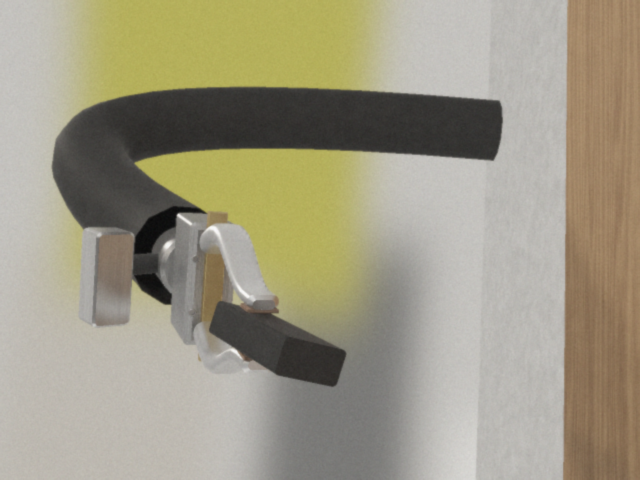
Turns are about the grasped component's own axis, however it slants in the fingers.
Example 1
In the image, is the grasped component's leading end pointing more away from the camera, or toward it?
Toward

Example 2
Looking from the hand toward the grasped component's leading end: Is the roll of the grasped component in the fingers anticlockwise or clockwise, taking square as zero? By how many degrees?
Anticlockwise, 15°
